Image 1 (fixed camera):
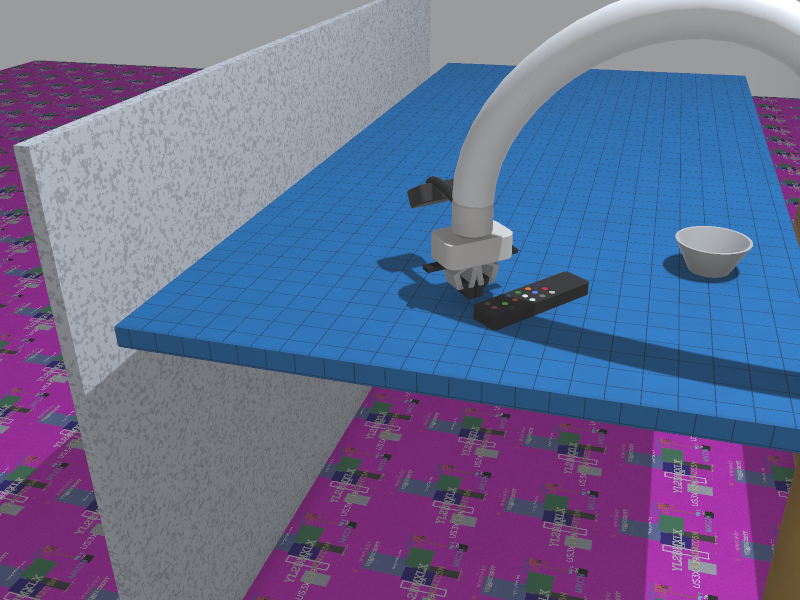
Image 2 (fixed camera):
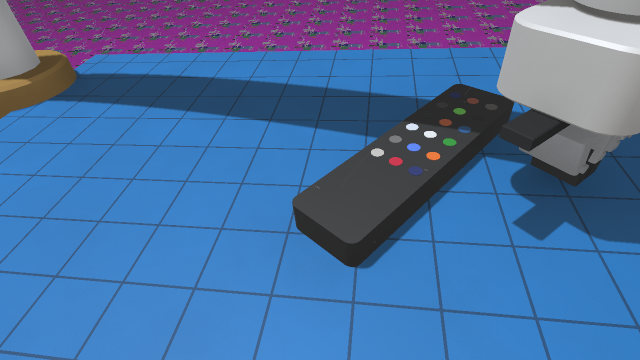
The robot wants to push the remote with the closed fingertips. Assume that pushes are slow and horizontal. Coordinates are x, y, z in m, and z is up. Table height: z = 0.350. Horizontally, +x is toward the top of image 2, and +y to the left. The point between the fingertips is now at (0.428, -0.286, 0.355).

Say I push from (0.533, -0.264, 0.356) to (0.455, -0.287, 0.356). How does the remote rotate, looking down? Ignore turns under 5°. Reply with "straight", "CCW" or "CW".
CW
